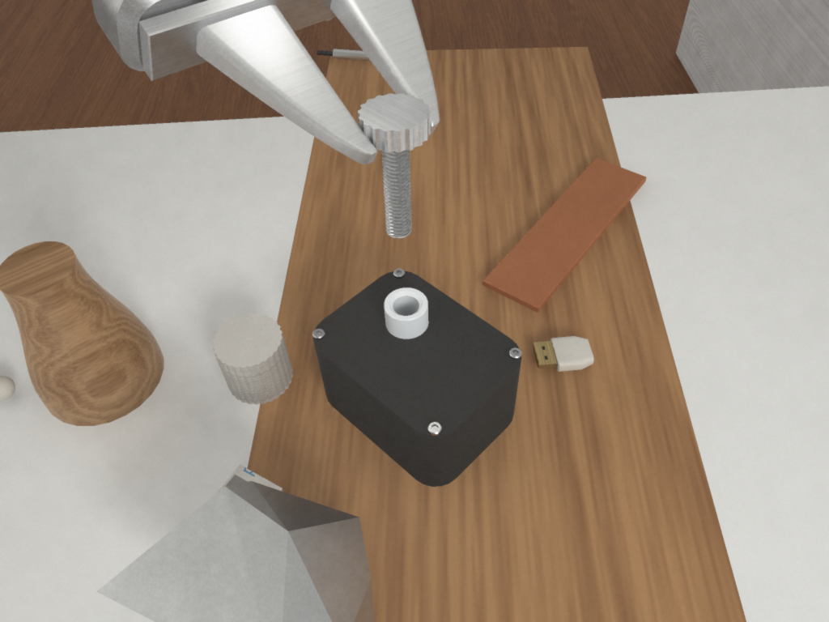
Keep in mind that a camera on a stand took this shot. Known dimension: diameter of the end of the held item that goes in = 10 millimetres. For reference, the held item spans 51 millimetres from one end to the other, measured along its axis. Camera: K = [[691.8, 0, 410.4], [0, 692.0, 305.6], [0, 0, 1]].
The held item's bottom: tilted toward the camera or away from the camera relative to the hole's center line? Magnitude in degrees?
3° toward

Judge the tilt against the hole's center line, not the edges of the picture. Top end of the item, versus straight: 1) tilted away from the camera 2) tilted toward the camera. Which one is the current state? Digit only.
1

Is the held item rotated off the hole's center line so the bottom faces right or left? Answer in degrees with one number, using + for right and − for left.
-1

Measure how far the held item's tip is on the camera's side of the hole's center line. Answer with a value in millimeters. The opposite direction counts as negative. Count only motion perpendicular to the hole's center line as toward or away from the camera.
0.0

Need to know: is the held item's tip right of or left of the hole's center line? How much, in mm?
0.9 mm left
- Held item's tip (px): (398, 230)
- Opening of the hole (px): (405, 303)
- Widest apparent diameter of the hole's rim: 27 px
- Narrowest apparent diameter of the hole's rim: 20 px
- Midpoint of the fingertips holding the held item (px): (402, 143)
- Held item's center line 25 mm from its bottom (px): (396, 176)
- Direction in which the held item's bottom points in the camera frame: [0.02, 0.69, 0.72]
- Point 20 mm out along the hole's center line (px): (403, 270)
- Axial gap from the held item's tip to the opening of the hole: 42.1 mm
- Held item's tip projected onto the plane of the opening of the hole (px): (403, 303)
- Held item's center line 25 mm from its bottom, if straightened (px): (395, 178)
